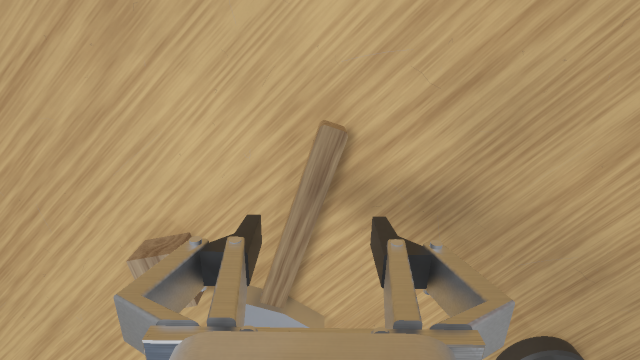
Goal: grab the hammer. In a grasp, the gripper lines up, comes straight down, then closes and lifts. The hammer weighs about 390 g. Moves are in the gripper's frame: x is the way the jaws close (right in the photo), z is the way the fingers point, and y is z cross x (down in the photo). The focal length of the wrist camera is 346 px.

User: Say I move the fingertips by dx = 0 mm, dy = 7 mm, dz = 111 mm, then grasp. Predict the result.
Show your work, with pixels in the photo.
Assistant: Open fingertips: (284, 166) and (350, 167)
Their height above the table: 11 mm
Way in: clear.
The fingers overlap it by 7 mm from their tips.
Width at the pads: 26 mm
Once gripped, the pads press on it about 15° from head-on.
Weight: about 390 g
Center of mass: (268, 301), 137 mm horizontally from the middle of where it's gripped
That's more twist than the pads can resist.
Answer: It swings in the fingers, since they grip too far from its center of mass.
